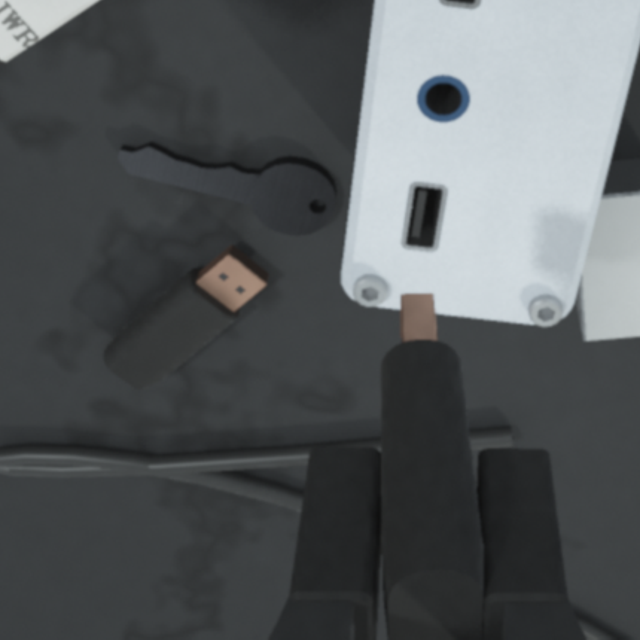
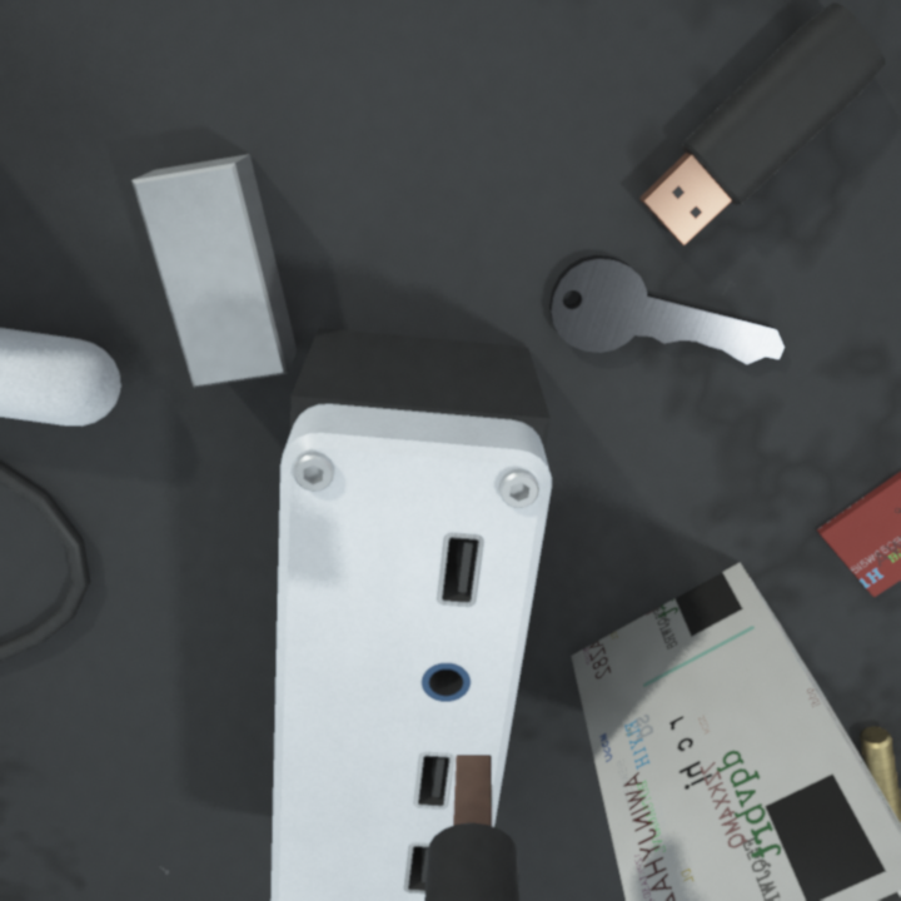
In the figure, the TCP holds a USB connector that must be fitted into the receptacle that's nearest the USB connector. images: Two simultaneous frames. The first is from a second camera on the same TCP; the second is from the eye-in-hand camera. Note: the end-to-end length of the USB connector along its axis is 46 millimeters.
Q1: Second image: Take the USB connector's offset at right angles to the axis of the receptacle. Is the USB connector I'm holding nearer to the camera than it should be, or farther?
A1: It's farther than it should be.

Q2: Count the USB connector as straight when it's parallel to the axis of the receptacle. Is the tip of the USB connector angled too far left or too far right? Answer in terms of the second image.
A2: Too far right

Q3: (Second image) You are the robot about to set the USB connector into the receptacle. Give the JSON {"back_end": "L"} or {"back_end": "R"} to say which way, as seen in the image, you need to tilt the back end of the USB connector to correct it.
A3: {"back_end": "R"}

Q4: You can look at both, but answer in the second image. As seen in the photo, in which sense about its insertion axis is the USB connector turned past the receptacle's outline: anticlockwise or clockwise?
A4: anticlockwise

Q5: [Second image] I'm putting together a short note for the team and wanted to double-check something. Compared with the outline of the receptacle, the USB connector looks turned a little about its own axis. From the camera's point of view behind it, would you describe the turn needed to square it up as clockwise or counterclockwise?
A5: Clockwise
